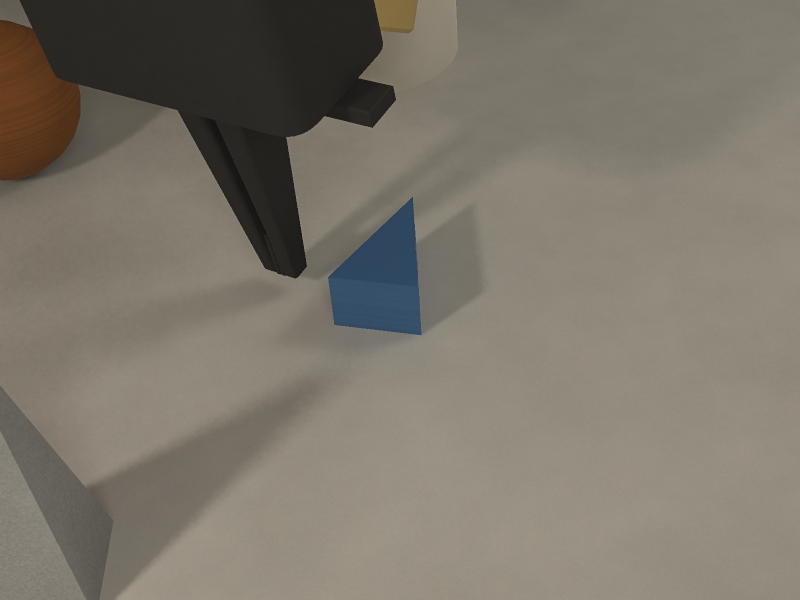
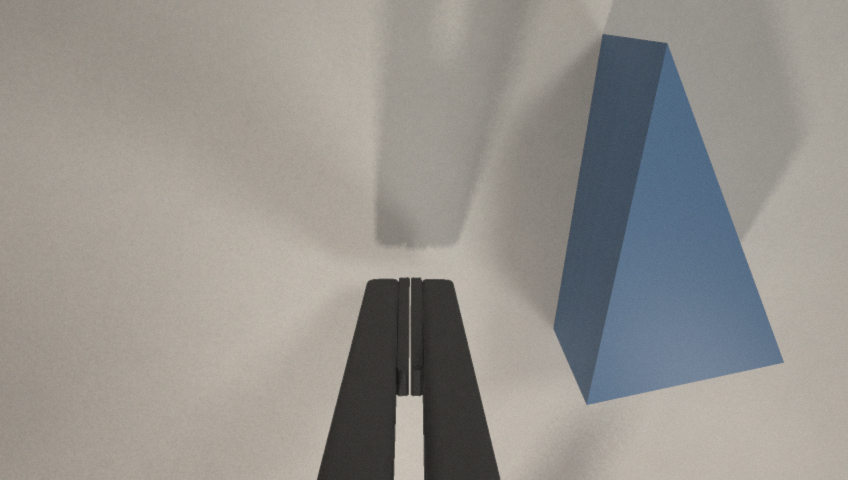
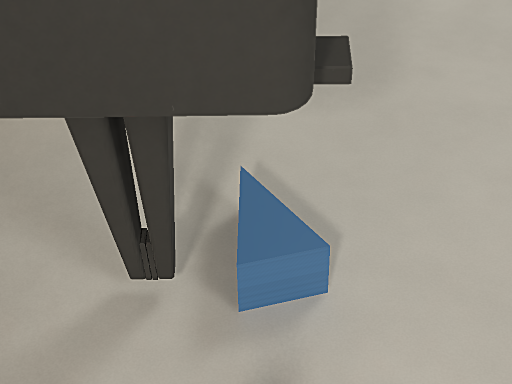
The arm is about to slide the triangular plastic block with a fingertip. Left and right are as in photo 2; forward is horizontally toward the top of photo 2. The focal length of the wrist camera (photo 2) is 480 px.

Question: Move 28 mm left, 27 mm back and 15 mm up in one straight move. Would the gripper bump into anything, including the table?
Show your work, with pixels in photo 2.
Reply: Path of the gripper's tip: (410, 290) to (253, 466)
Height above the table: 6 mm to 21 mm
Nothing is in the way.
Answer: No

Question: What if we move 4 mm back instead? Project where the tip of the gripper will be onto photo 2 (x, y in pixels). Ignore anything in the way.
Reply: (410, 309)

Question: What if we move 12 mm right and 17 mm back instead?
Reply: (470, 363)

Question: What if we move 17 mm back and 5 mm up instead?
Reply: (411, 382)
